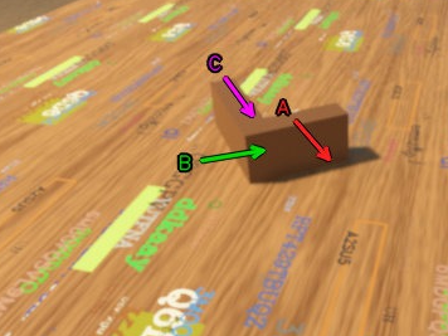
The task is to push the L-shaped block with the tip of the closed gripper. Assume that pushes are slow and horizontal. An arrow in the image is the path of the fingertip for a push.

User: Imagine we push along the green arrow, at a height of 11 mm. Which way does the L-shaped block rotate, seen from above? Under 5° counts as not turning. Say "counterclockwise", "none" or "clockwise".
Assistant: counterclockwise
